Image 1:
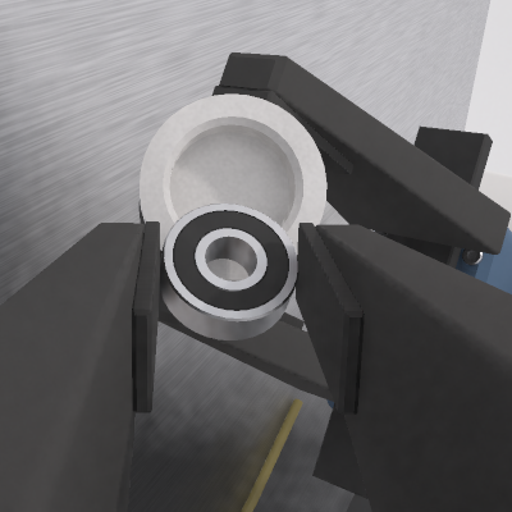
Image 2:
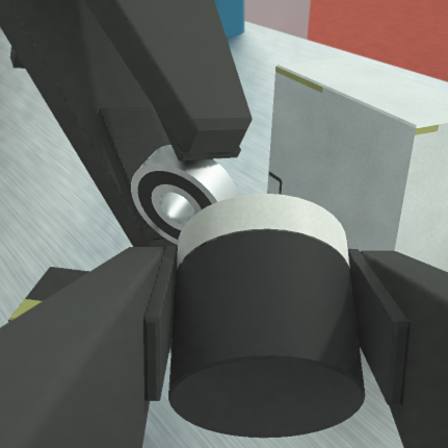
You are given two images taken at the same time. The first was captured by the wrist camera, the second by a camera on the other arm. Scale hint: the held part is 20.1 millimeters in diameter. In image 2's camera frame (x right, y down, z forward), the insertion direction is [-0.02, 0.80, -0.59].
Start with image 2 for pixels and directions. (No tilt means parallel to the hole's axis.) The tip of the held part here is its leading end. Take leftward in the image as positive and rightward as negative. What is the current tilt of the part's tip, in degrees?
27°
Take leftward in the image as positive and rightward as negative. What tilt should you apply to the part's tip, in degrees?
-27°
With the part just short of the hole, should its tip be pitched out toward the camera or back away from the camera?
Back away from the camera
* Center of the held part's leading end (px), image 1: (224, 280)
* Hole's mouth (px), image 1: (233, 185)
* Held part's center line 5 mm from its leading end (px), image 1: (229, 262)
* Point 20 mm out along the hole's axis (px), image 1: (250, 161)
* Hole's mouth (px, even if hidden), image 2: (261, 248)
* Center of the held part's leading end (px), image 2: (177, 208)
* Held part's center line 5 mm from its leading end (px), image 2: (190, 192)
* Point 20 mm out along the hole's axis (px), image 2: (259, 166)
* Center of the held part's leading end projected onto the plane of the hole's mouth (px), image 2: (175, 237)
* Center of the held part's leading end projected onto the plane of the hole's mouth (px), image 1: (220, 282)
